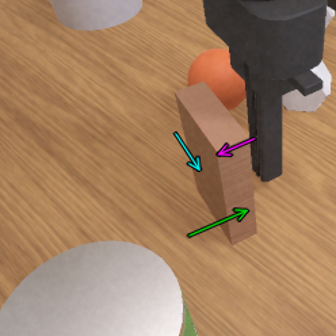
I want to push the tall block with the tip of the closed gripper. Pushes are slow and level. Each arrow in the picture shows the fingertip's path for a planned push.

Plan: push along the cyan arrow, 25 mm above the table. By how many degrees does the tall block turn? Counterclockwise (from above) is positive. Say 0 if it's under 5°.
0
